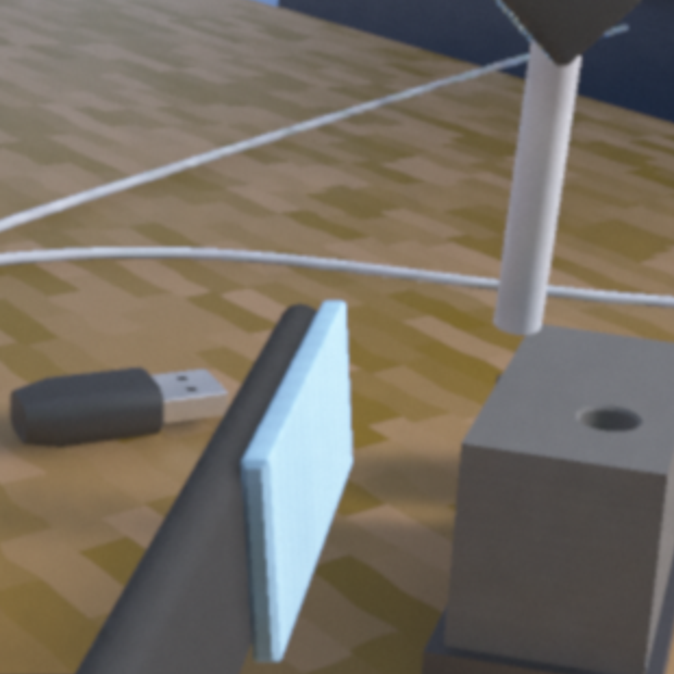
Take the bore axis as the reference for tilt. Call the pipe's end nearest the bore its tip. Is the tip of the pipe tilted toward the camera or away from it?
away
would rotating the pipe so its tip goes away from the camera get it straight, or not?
no
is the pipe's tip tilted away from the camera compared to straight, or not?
yes
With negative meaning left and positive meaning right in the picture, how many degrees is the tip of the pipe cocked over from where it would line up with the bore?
-2.7°
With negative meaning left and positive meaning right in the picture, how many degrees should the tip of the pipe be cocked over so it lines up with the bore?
2.7°
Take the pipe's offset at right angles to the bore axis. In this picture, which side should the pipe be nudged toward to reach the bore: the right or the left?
It should be nudged toward the right.
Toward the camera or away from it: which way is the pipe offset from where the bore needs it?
Away
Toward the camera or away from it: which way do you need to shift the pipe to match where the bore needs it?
Toward
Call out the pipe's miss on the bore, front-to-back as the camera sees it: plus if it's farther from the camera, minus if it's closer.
+33 mm
